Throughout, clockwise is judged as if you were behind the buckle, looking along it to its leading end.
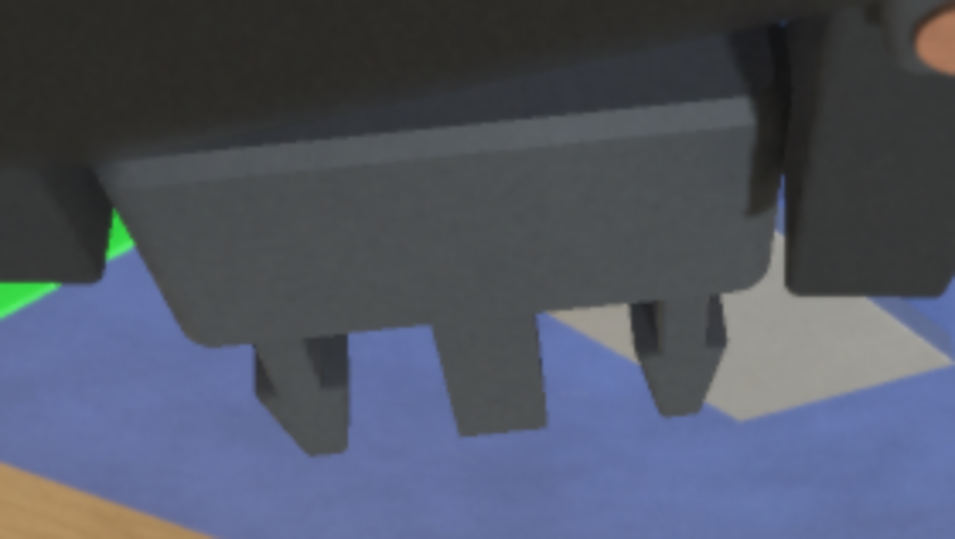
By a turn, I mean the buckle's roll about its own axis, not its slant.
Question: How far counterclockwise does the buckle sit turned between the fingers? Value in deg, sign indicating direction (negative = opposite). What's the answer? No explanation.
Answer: 8
